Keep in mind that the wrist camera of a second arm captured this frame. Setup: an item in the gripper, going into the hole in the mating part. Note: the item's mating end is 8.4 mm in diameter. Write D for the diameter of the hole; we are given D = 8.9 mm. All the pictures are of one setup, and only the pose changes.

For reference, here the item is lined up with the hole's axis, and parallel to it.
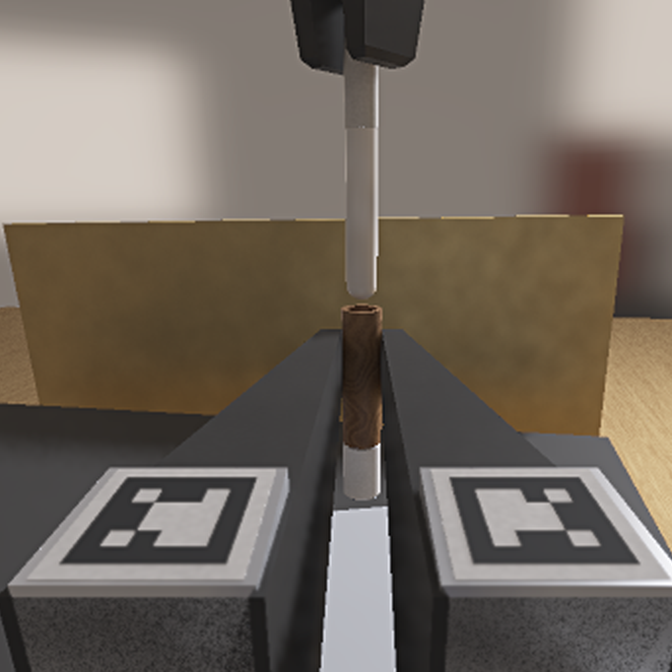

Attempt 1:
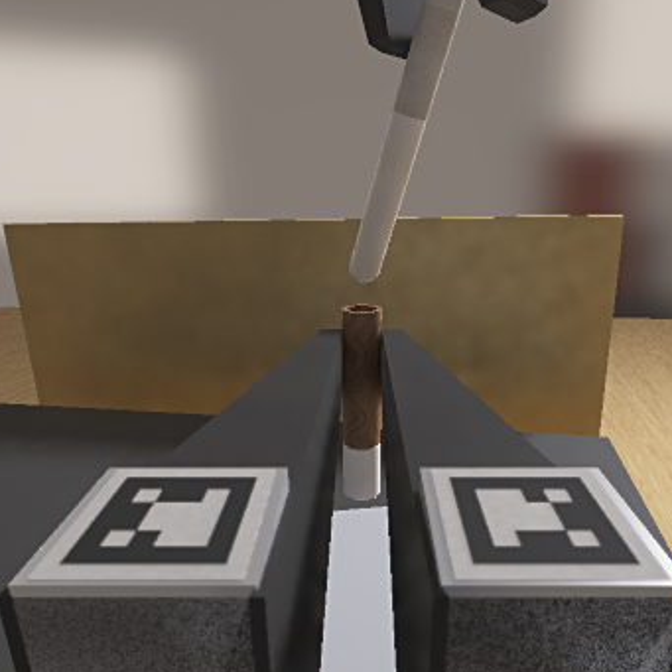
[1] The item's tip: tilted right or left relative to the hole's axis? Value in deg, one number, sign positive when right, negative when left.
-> -15

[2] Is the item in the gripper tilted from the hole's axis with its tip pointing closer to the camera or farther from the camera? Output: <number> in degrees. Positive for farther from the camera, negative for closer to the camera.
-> 15

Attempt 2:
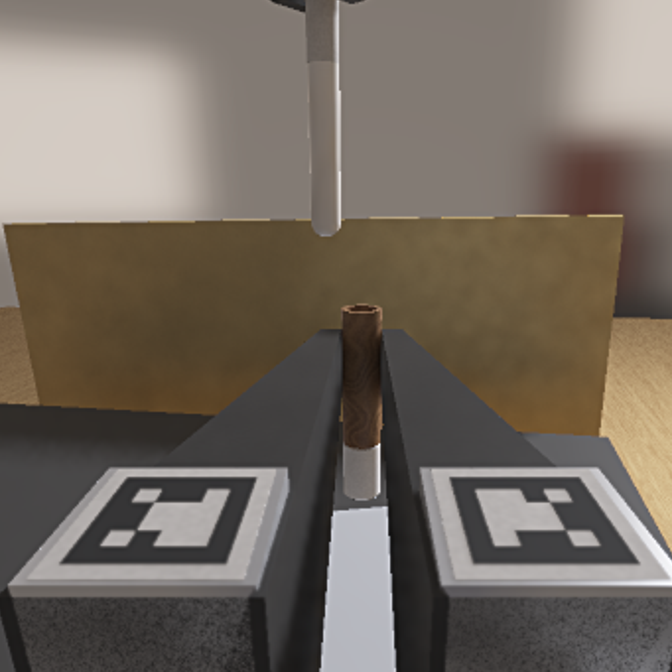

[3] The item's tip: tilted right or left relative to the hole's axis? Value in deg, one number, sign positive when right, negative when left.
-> 0

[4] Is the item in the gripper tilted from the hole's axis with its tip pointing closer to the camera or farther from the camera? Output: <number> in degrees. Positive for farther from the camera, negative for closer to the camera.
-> 0

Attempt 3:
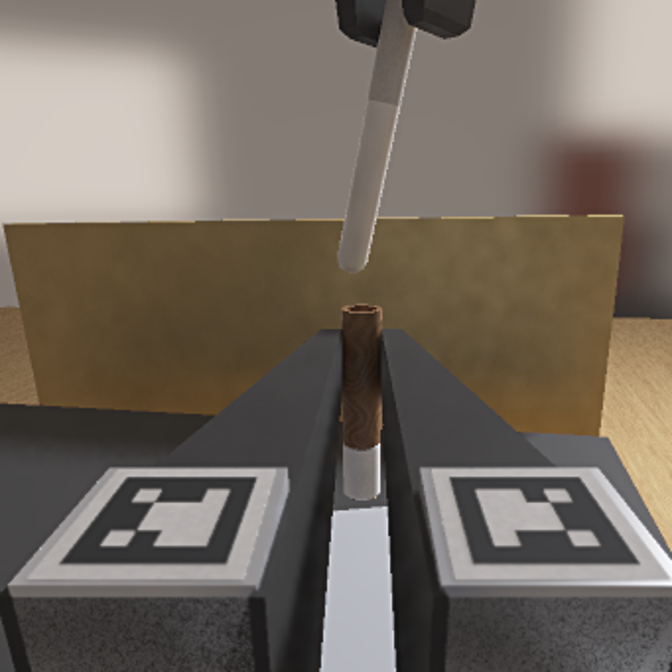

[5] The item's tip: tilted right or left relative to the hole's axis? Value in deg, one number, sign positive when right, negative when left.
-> -12

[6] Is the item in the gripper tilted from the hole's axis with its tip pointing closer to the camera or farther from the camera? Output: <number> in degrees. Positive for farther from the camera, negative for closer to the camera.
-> 5

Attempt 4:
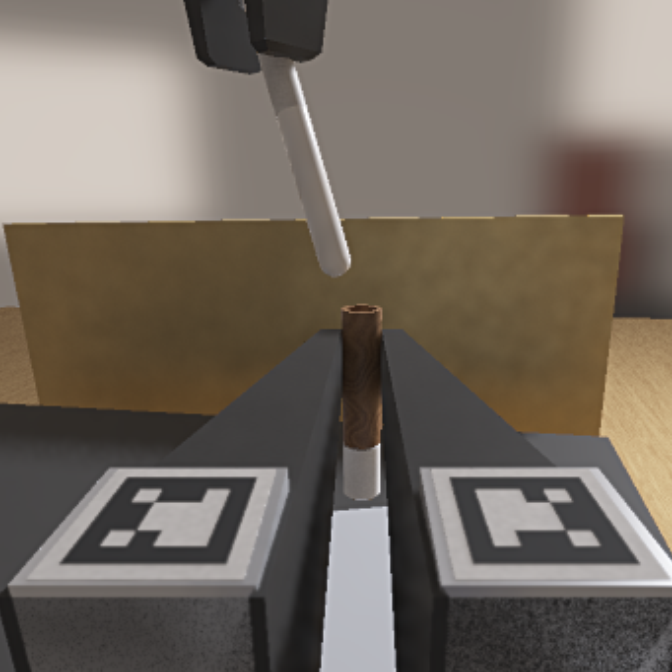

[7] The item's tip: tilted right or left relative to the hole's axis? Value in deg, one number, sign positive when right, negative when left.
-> 16

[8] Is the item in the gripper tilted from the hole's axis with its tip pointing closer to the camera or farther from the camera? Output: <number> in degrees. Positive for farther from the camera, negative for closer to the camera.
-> -15
